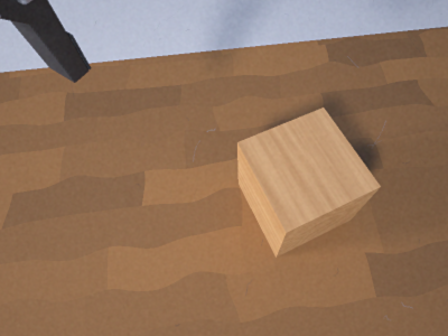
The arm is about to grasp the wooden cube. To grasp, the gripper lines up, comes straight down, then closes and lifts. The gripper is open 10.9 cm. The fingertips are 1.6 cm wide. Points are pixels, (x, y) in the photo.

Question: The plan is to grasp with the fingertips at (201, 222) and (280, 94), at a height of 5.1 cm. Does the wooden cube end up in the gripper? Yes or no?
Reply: No
